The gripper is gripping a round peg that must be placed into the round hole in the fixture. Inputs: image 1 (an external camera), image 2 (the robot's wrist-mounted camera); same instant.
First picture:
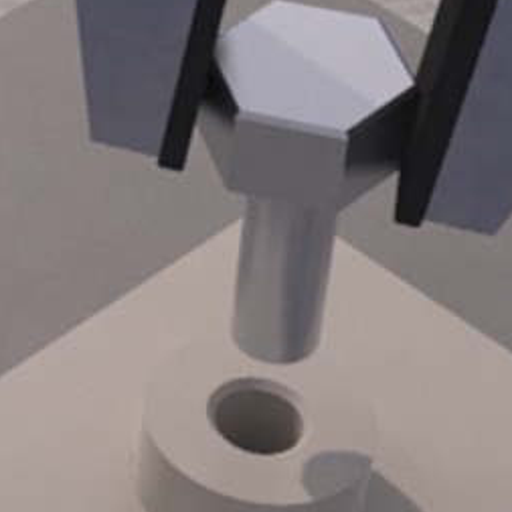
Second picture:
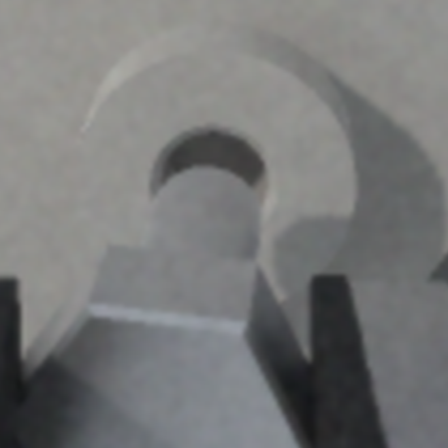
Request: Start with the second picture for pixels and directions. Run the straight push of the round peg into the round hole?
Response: No. Tilt the round peg's back end 3° right and 3° towards the camera, pivoting on its tip. Move the round peg 1.1 mm away from the camera. Then push it straight in.
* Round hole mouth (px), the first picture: [260, 415]
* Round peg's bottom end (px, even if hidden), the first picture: [274, 337]
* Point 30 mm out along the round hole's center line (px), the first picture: [311, 169]
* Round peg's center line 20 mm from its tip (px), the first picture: [295, 174]
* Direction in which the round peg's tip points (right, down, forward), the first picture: [0.02, 0.76, 0.65]
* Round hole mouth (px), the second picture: [214, 186]
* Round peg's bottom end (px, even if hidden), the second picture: [208, 214]
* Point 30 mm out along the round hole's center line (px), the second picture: [197, 351]
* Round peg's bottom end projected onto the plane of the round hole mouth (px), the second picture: [212, 172]
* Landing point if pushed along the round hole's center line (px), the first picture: [259, 407]
